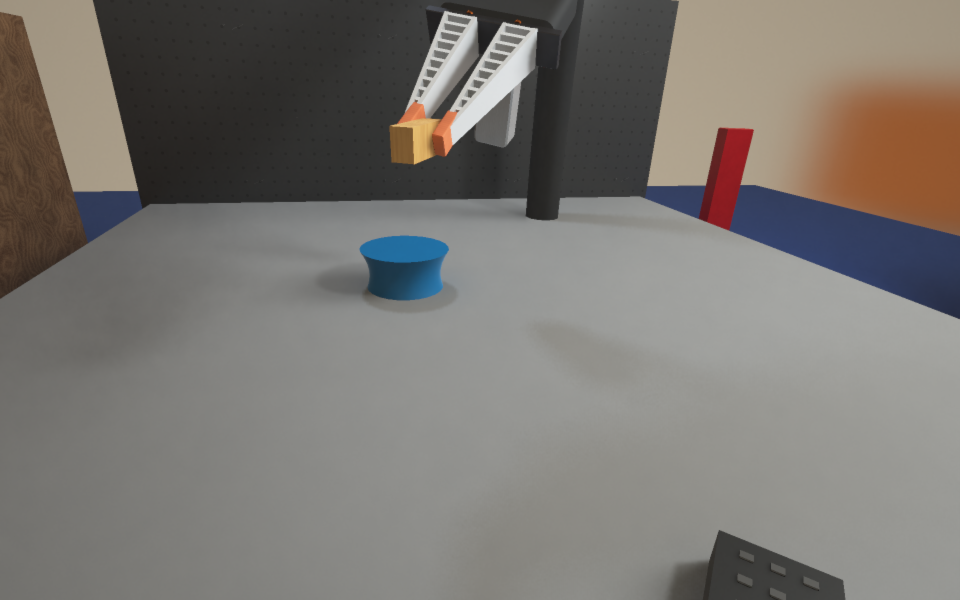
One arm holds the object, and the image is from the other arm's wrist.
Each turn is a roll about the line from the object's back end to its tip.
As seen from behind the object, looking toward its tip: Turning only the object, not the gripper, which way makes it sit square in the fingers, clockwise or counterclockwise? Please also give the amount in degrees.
9.0° counterclockwise
